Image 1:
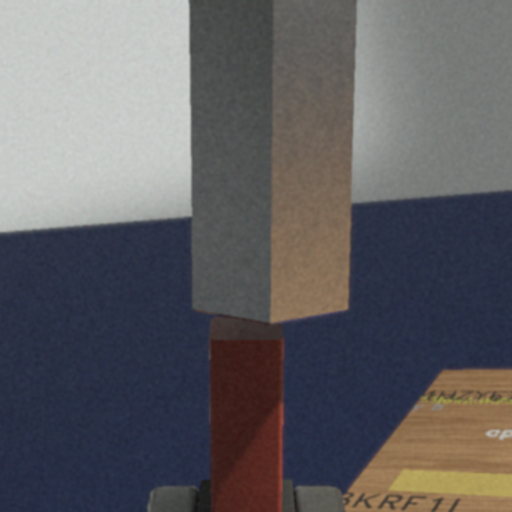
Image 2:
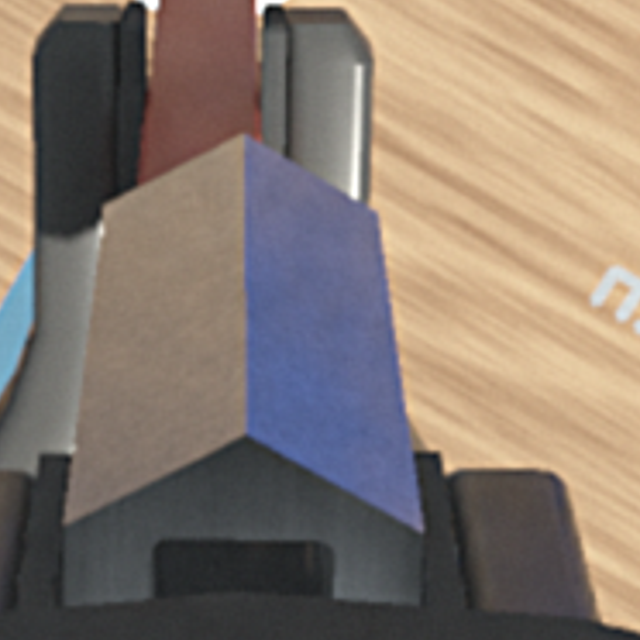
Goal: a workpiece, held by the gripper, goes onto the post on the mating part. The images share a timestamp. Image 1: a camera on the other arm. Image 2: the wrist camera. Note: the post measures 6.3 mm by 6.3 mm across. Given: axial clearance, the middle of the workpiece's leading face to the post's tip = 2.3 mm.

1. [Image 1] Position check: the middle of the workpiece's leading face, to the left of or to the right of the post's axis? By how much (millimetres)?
2.1 mm right
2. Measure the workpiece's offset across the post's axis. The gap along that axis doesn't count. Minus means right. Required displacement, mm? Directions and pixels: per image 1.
2.1 mm
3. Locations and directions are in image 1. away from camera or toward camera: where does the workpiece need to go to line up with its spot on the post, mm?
toward camera, 1.0 mm
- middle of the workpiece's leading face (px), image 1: [269, 299]
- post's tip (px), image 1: [246, 328]
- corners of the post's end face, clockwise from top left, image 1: [211, 317], [281, 317], [283, 339], [208, 339]
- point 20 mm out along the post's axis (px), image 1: [246, 95]
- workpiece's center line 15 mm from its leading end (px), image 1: [271, 126]
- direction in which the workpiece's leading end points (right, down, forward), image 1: [0.00, 0.95, 0.32]
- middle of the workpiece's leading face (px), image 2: [239, 280]
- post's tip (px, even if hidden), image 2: [197, 281]
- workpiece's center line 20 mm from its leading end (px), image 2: [240, 453]
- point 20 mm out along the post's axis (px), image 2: [190, 448]
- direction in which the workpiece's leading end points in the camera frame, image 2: [-0.01, -0.30, 0.96]
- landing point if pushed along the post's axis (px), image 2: [239, 263]
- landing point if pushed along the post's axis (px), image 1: [269, 324]
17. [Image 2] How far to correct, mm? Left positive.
2.1 mm
